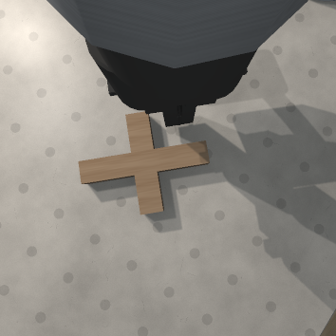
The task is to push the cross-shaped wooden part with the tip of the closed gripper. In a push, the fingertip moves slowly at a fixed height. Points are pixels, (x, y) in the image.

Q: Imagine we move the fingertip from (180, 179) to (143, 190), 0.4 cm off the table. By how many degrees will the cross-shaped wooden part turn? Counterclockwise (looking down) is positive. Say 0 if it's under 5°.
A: -23
